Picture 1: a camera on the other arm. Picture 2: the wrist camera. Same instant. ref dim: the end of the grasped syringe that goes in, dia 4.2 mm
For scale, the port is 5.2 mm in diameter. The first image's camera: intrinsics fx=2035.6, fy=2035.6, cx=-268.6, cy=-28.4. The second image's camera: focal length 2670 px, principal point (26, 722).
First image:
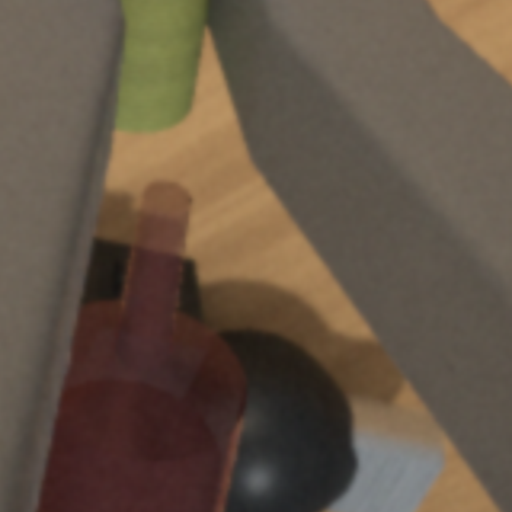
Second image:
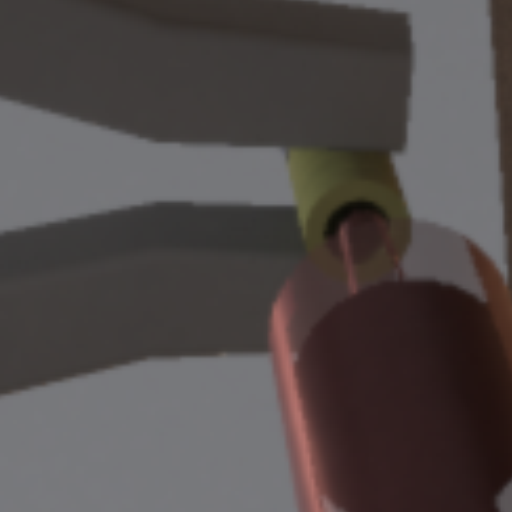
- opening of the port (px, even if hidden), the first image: (132, 93)
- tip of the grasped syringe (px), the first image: (167, 196)
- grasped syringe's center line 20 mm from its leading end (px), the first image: (135, 389)
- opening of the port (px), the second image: (358, 232)
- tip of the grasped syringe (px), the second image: (363, 232)
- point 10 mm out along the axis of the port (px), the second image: (371, 282)
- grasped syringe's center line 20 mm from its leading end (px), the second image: (394, 342)
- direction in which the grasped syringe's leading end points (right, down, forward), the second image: [0.01, -0.52, 0.85]
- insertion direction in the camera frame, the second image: [0.01, -0.52, 0.85]
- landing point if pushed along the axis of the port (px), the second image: (352, 190)
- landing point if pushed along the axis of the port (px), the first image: (182, 101)
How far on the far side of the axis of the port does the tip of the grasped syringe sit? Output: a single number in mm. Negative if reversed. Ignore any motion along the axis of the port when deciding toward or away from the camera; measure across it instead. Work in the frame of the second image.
-3.4
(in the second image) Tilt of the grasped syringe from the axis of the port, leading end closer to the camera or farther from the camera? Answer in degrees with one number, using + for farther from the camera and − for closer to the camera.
0
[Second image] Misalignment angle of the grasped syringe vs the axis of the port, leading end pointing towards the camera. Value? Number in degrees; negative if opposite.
0
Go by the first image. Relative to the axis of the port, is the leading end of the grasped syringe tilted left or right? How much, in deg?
0 degrees
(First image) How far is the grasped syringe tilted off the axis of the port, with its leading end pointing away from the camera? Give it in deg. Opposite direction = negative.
0
